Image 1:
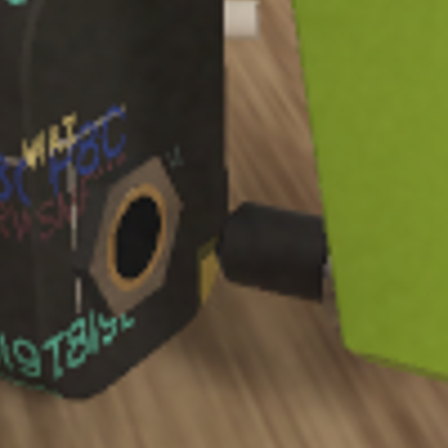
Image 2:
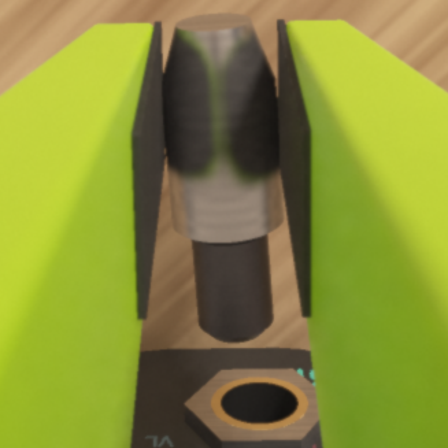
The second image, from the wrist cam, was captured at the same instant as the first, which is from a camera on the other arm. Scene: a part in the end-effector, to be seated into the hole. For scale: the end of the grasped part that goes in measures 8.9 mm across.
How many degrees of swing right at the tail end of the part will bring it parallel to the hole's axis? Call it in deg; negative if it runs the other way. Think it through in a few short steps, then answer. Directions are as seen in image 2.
Tip at (236, 330)
30 mm back along its center line: (218, 86)
If it were straight, that would be at (233, 86)
The difference has a component of 15.3 px left
At about 8.87 px/mm, that's 15.3 / 8.87 = 1.7 mm
Its tail end leans asin(1.7 / 30) = 3° that way, so its tip points right
Final answer: 3
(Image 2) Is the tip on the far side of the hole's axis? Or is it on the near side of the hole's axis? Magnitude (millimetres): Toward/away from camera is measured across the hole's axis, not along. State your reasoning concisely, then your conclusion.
Image 2: tip at (236, 330), hole at (259, 402)
Image 1: tip at (229, 240), hole at (137, 237)
Let g be the gap along the axis, d the offset away from image 2's camera, and s the offset to the right in image 2
s ≈ -2.6 mm
In image 2 it looks 8.1 mm out along the axis: 0.86 g + 0.51 d + 0.01 s = 8.1
In image 1 it looks -2.1 mm across the axis (down is positive): 0.87 d + 0.5 s = -2.1
Solving: g = 10.0 mm, d = -0.9 mm
Final answer: Near side, 0.9 mm
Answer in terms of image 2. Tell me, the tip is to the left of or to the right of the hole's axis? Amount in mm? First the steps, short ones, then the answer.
Tip at (236, 330), hole at (259, 402)
Gap along the axis ≈ 10.1 mm
Pushed straight in, it lands at (237, 407)
Its miss has a component of 21.6 px left
Scale that way ≈ 8.31 px/mm
Offset = 21.6 / 8.31 = 2.6 mm
Final answer: Left, 2.6 mm
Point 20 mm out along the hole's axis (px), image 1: (299, 278)
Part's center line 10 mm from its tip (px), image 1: (315, 258)
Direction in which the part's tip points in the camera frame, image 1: [-0.85, -0.21, 0.49]
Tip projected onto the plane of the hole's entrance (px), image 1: (149, 220)
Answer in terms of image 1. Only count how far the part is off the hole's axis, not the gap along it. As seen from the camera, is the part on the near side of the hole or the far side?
far
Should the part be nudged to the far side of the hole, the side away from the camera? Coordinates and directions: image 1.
No
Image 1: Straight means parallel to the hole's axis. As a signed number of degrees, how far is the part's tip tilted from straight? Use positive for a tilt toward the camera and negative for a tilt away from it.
+3°
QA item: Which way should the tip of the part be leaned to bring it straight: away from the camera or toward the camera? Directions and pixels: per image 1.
The tip should be leaned 3° away from the camera.
